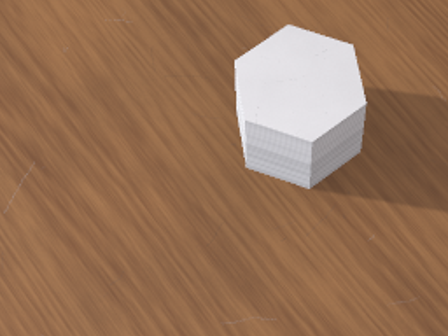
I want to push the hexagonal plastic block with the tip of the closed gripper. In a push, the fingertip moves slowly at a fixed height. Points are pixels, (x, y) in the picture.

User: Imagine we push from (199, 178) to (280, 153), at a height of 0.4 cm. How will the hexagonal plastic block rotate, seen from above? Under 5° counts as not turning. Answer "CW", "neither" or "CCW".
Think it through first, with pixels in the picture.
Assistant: In the picture, it goes mostly right.
The center of mass is at (299, 107). Projected to the push's height, it's at (298, 126).
The push's line passes below the center of mass.
Pushing right, below the center of mass, turns it counterclockwise.
Answer: CCW
